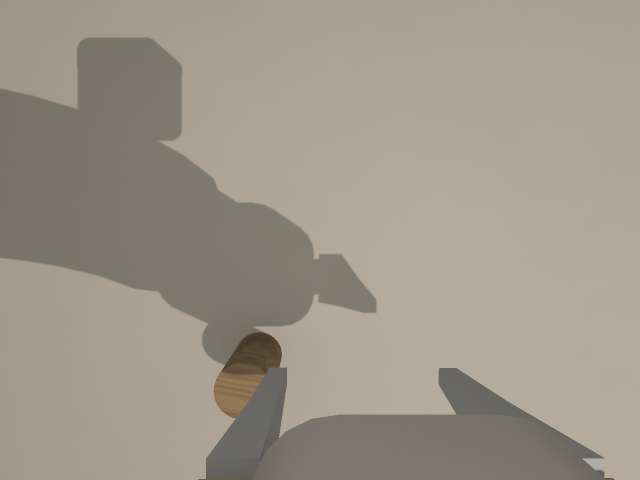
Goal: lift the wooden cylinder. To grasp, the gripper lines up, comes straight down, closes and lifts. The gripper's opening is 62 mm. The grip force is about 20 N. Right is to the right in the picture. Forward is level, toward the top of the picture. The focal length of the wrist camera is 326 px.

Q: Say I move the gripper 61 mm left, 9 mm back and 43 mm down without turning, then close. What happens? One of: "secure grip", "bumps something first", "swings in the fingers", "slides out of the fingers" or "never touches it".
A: secure grip

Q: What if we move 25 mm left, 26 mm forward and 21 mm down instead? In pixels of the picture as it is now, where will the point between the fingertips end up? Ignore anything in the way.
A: (304, 301)

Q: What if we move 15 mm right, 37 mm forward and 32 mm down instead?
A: (383, 274)

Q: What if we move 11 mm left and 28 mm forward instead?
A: (335, 308)

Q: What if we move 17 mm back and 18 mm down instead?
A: (357, 394)

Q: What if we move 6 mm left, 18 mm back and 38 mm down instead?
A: (341, 375)

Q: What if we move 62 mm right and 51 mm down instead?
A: (458, 333)
